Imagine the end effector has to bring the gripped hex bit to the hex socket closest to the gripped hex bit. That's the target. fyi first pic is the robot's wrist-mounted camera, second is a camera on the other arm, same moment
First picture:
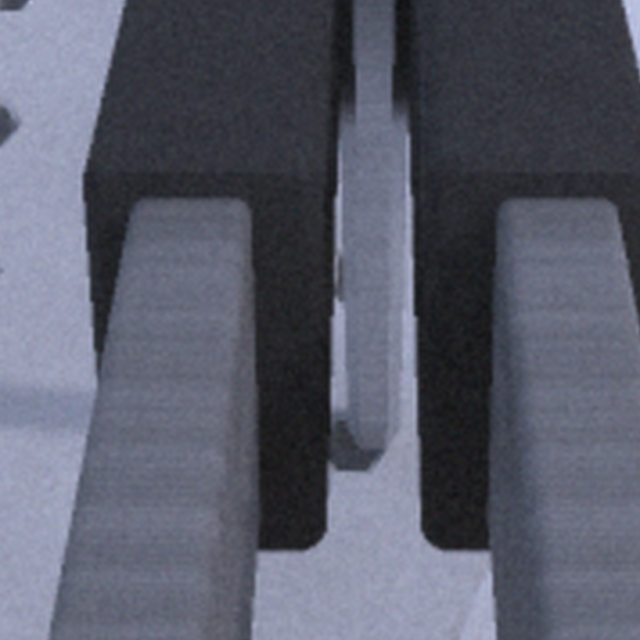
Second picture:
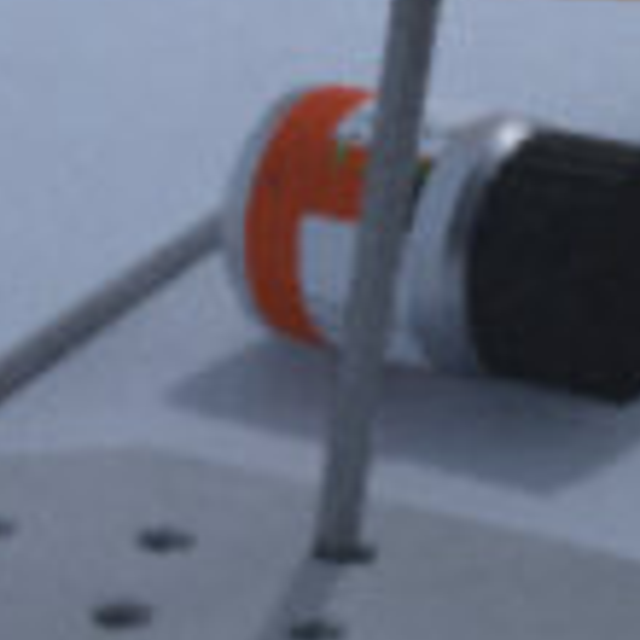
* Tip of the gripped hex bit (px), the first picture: x=373, y=429
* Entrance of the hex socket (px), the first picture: x=351, y=442
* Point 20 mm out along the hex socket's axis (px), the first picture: x=356, y=286
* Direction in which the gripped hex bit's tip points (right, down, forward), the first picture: [0.00, 0.55, 0.83]
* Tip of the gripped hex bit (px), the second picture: x=336, y=540
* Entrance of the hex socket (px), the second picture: x=345, y=552
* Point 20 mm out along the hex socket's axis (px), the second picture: x=353, y=279
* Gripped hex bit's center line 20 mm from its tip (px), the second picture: x=375, y=274
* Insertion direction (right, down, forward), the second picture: [-0.04, 0.86, 0.50]
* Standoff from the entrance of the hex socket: 0 mm
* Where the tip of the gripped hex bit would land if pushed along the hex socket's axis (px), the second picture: x=336, y=544
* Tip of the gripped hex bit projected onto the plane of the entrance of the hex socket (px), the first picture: x=373, y=431

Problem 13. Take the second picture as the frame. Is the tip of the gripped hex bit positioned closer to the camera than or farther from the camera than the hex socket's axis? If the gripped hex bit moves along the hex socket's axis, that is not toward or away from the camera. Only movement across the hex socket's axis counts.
Farther

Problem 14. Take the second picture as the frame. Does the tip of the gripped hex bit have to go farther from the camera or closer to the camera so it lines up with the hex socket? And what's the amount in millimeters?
2 mm closer

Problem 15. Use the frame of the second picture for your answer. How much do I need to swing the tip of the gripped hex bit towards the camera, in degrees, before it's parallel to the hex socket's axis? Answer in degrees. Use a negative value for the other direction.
2

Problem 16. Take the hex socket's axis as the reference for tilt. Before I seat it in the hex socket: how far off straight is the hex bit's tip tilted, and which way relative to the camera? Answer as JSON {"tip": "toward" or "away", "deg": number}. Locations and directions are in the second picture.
{"tip": "away", "deg": 2}

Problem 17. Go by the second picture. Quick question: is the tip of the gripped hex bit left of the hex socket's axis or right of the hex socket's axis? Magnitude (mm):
1 mm left

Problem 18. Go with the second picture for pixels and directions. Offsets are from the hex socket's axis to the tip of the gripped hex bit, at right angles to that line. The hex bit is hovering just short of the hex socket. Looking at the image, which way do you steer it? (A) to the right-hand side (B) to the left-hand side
A

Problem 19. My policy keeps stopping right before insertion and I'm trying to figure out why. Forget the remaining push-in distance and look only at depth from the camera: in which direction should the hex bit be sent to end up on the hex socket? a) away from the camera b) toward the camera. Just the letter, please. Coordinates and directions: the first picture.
b

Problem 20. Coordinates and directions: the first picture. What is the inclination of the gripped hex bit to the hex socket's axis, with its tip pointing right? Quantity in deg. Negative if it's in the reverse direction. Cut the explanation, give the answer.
1

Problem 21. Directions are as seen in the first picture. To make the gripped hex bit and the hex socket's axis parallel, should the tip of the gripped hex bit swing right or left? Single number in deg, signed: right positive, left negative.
-1
